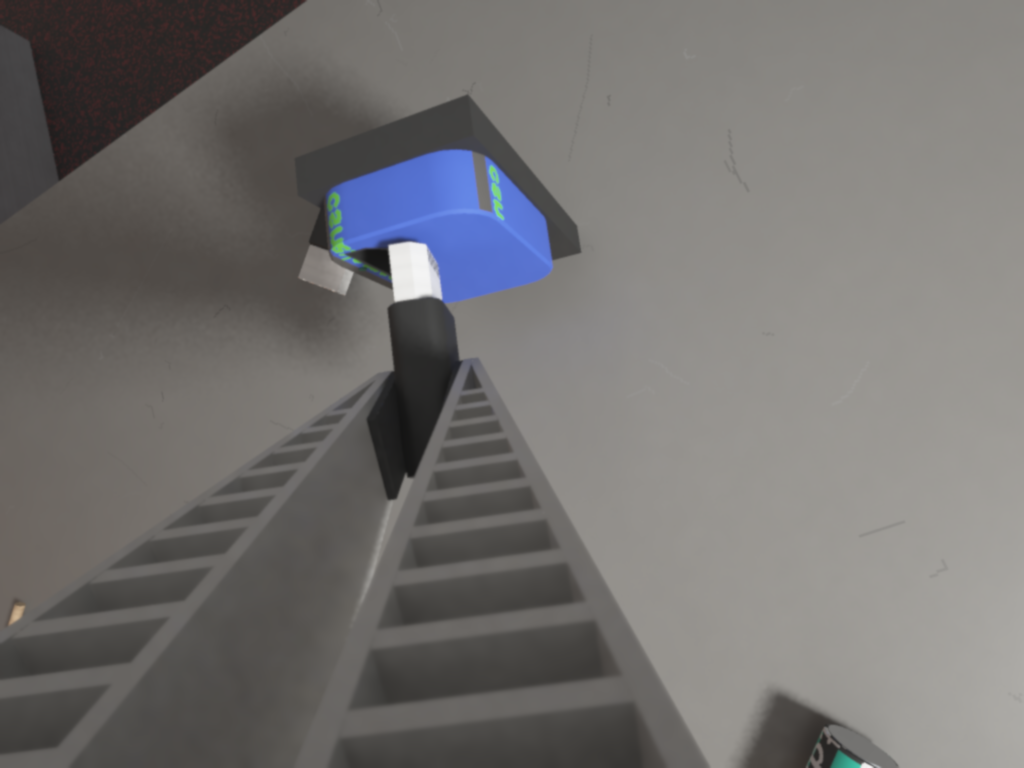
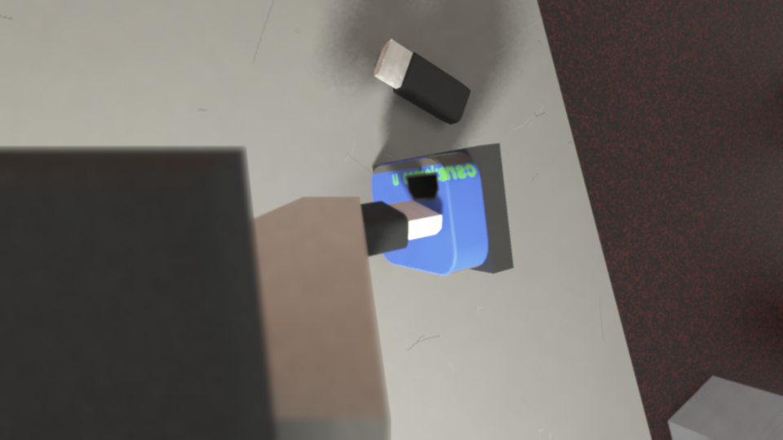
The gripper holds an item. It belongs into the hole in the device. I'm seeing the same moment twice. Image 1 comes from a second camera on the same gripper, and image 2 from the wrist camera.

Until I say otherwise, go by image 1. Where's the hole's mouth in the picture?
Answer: (386, 261)
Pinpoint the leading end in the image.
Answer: (415, 256)
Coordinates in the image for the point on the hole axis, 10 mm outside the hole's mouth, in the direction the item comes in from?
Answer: (390, 300)
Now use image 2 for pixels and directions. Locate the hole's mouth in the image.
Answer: (422, 187)
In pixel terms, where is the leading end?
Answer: (426, 217)
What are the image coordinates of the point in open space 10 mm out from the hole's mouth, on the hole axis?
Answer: (398, 190)
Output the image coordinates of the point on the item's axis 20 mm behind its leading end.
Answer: (376, 227)
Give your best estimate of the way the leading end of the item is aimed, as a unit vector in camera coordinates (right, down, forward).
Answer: [0.87, -0.16, 0.46]
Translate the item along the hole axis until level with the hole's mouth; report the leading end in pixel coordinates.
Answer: (433, 216)
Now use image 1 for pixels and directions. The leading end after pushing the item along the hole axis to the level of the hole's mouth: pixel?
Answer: (414, 244)
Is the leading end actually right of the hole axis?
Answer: Yes
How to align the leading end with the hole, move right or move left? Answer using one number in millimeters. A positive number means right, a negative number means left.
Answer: -7.1
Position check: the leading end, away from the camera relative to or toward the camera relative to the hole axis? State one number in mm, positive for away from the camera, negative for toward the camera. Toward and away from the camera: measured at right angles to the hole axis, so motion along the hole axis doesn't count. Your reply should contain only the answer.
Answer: -9.1
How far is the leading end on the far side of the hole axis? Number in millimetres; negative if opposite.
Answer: -9.1
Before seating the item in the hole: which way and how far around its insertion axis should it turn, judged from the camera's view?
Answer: counterclockwise 17°
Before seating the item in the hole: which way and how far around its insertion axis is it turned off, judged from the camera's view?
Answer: clockwise 17°
